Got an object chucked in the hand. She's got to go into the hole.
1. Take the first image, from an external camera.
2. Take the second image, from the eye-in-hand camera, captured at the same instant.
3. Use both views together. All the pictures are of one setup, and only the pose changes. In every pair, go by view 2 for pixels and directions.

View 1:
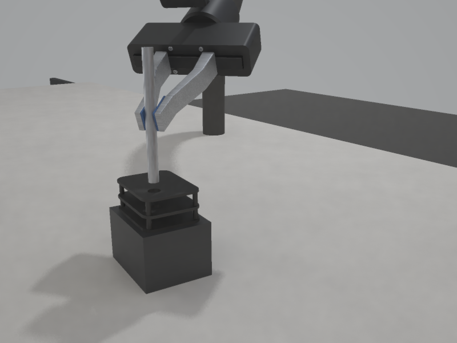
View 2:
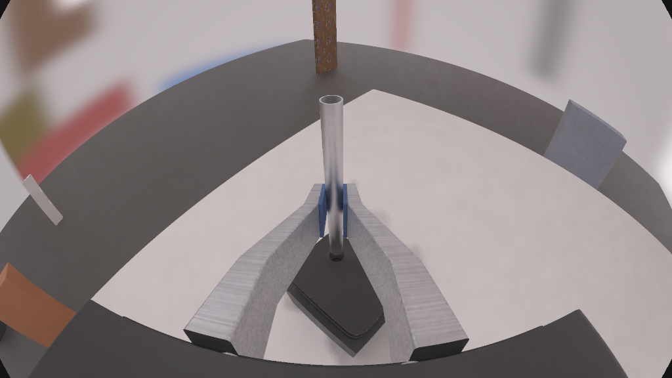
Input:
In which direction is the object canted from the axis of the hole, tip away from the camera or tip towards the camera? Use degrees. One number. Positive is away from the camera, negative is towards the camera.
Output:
0
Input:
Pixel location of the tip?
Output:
(336, 249)
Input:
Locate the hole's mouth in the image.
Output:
(336, 255)
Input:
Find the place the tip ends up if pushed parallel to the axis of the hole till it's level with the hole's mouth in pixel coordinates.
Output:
(336, 255)
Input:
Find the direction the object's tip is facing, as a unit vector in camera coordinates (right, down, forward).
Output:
[0.02, 0.70, 0.71]

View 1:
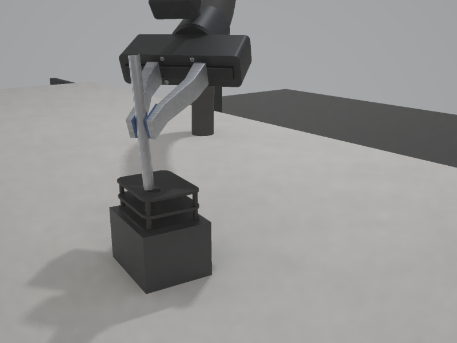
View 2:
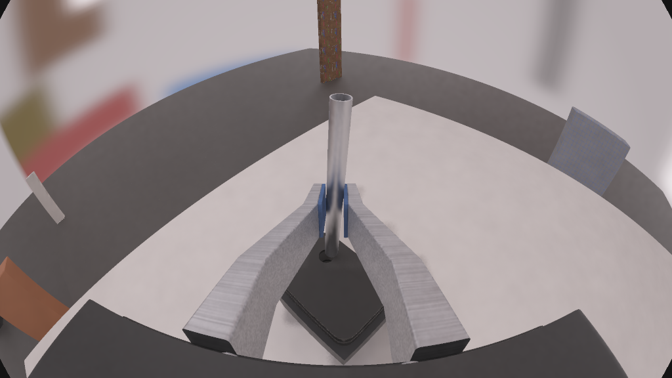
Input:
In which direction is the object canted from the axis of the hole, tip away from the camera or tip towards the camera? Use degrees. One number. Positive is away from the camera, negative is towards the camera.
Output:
1
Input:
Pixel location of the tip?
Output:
(331, 251)
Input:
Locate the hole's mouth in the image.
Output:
(326, 255)
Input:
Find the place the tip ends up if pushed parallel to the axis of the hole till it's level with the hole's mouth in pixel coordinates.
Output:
(331, 253)
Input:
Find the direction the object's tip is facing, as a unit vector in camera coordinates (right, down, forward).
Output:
[-0.05, 0.73, 0.68]

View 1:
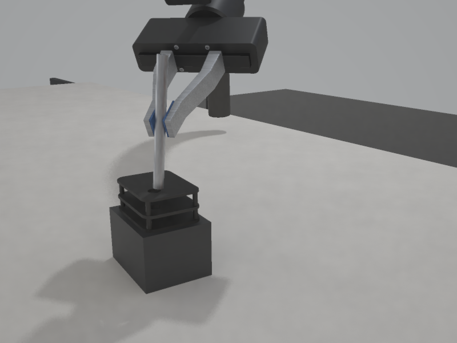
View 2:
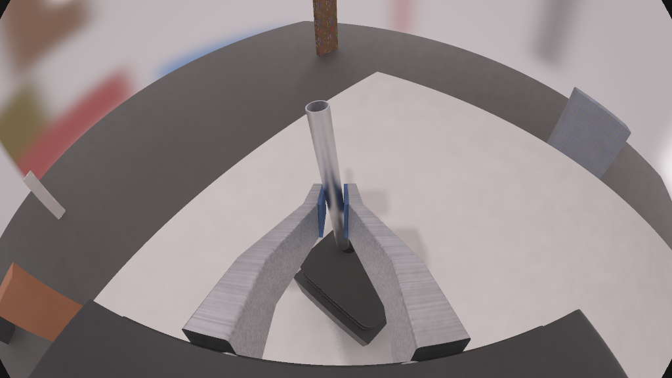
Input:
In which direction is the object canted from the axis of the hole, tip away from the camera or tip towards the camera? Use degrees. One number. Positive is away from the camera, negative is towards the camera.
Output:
0
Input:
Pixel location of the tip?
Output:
(343, 244)
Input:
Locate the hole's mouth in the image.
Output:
(348, 246)
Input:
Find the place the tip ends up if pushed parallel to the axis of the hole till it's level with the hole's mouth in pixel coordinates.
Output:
(343, 246)
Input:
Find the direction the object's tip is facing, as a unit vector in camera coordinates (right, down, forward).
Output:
[0.11, 0.64, 0.76]

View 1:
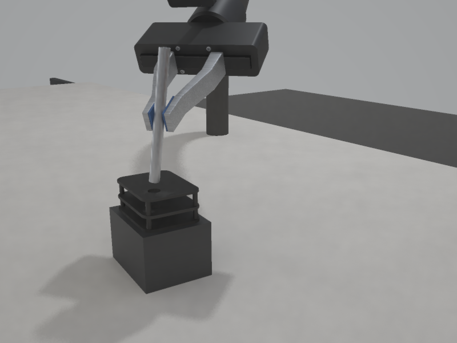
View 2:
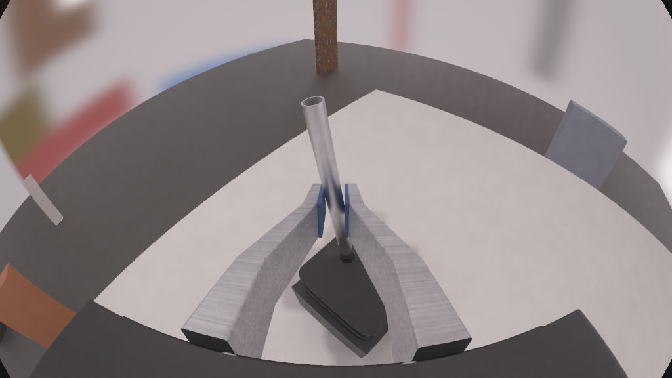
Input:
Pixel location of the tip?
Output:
(346, 249)
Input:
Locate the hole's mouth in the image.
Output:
(347, 256)
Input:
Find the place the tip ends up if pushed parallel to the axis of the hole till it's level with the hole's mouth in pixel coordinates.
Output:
(345, 255)
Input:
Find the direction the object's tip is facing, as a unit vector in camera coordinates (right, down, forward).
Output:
[0.15, 0.70, 0.70]

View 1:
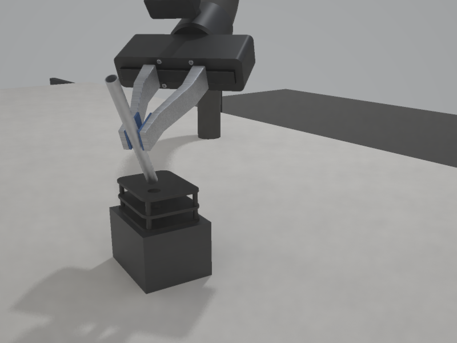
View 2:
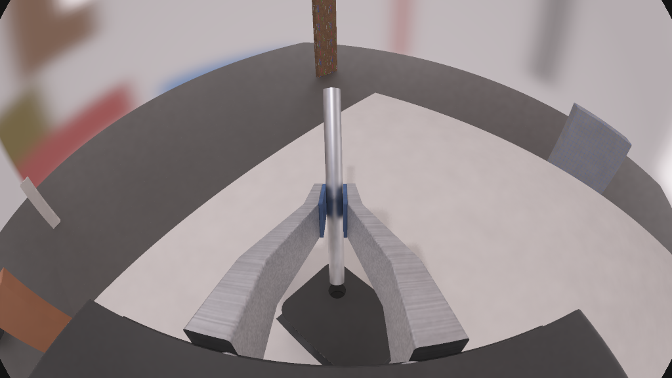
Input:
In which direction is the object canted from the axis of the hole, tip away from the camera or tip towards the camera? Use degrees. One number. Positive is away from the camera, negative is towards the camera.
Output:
-34
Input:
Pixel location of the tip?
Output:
(337, 281)
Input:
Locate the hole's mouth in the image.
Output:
(337, 290)
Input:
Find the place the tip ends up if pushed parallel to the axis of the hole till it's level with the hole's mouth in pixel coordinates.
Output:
(337, 287)
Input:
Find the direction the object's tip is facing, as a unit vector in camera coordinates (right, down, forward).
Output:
[0.03, 0.98, 0.18]
